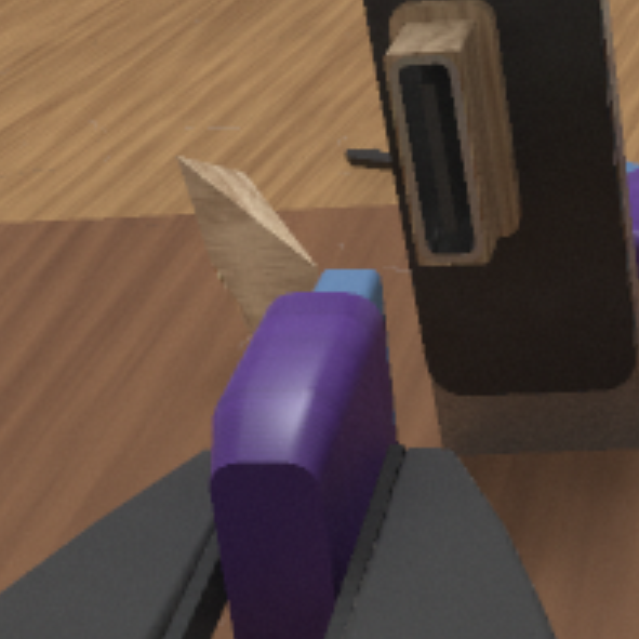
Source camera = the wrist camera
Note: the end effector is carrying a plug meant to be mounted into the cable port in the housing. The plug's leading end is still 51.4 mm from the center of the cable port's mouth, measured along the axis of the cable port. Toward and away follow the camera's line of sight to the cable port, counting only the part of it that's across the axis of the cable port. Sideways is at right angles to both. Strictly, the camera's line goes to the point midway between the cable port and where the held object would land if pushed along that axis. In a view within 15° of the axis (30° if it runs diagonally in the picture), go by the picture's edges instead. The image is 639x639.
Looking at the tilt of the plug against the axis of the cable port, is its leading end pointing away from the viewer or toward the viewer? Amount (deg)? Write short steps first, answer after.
If it were straight, the plug would be seen about 34° from end-on
It's seen about 33° from end-on
Its tail end leans 34 - 33 = 1° toward the viewer, so its leading end points away from the viewer
So: away, 1°
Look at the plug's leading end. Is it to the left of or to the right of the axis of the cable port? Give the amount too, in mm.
right, 3.0 mm
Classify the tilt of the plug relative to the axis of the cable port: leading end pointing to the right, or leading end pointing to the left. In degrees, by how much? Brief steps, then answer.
Leading end at (363, 381)
30 mm back along its center line: (294, 562)
If it were straight, that would be at (280, 563)
The difference has a component of 12.0 px to the right
At about 11.97 px/mm, that's 12.0 / 11.97 = 1.0 mm
Its tail end leans asin(1.0 / 30) = 2° that way, so its leading end points to the left
So: left, 2°
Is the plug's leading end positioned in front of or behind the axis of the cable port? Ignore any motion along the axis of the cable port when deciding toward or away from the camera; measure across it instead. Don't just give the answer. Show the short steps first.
Leading end at (363, 381), cable port at (438, 161)
Gap along the axis ≈ 51.4 mm
Pushed straight in, it lands at (456, 176)
Its miss has a component of 5.5 px away from the viewer
Scale that way ≈ 6.99 px/mm
Offset = 5.5 / 6.99 = 0.8 mm
So: behind
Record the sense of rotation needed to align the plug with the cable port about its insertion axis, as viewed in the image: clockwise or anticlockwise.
anticlockwise
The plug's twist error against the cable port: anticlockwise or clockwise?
The twist error is clockwise.
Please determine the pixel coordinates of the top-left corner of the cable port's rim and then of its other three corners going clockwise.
(396, 65), (448, 63), (477, 253), (428, 255)
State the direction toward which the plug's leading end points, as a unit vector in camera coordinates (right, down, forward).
[0.00, -0.44, 0.90]
